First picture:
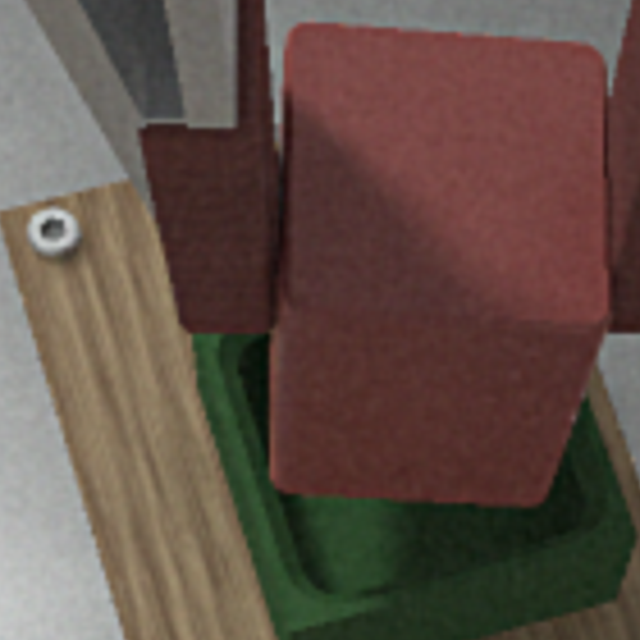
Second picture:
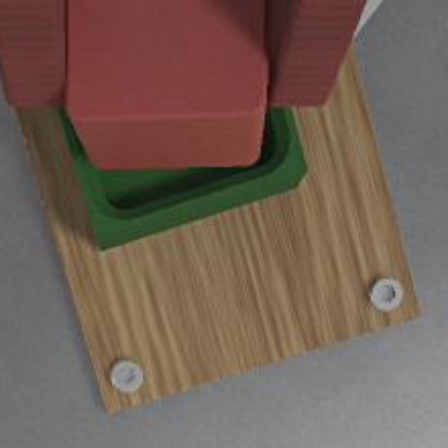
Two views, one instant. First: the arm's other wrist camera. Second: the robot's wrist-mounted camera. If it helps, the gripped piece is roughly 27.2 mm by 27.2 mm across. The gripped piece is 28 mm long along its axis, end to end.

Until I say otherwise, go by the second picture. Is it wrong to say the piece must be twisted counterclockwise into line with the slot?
No

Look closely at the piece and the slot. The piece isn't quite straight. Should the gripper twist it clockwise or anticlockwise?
anticlockwise

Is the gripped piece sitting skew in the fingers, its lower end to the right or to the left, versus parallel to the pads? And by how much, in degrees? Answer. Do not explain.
5° right

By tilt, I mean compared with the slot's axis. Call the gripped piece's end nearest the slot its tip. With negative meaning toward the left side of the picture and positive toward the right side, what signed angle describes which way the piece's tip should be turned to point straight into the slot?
-4°

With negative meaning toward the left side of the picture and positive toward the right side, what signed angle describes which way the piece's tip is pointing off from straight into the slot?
+4°

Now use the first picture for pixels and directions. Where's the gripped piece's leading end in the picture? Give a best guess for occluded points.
[409, 375]

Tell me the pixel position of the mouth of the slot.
[411, 423]

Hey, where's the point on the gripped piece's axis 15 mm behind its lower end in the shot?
[429, 274]

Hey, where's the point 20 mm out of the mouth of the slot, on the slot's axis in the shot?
[423, 294]

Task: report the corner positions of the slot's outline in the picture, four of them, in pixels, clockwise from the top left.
[227, 332], [506, 259], [597, 516], [312, 594]

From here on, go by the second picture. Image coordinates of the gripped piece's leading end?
[174, 77]

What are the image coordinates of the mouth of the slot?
[169, 92]

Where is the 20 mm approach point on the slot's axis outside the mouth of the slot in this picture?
[172, 50]

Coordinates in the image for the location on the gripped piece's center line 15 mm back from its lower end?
[170, 43]

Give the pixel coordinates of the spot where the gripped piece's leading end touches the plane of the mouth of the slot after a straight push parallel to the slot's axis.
[173, 93]

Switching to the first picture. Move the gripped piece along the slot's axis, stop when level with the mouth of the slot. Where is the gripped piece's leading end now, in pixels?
[405, 423]
